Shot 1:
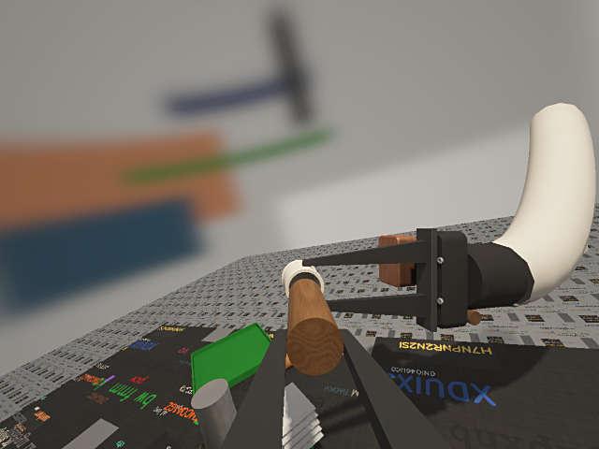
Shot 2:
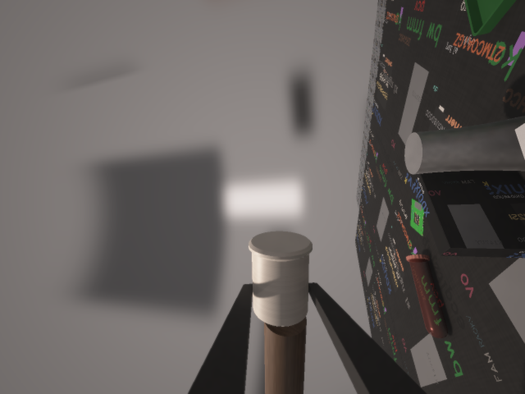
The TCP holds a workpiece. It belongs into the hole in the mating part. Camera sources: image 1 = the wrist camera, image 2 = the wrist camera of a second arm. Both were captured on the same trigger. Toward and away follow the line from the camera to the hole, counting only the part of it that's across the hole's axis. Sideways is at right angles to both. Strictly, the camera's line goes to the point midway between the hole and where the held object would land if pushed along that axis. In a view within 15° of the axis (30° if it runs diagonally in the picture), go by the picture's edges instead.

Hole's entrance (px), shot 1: x=305, y=288
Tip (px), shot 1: x=305, y=295
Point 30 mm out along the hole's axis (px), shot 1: x=311, y=301
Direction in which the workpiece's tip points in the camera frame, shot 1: [-0.03, 0.01, 1.00]
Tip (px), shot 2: x=285, y=317
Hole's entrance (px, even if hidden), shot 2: x=280, y=306
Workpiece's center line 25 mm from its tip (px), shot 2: x=284, y=355
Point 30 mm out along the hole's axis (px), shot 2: x=280, y=356
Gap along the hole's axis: 7.5 mm
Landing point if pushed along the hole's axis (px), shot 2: x=285, y=304
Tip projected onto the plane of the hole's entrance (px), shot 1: x=303, y=292
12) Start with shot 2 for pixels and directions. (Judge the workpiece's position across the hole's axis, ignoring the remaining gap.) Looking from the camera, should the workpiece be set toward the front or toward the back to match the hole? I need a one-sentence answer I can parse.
It should be set toward the front.
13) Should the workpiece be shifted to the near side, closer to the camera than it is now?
Yes
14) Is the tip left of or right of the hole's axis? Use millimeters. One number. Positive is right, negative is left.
2.6
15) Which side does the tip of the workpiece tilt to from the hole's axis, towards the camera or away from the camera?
Towards
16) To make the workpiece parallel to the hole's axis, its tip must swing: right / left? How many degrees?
0 degrees
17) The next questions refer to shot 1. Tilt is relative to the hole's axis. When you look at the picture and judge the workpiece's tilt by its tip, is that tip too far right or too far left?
The tip is too far right.
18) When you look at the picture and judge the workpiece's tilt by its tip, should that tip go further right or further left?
The tip should go further left.
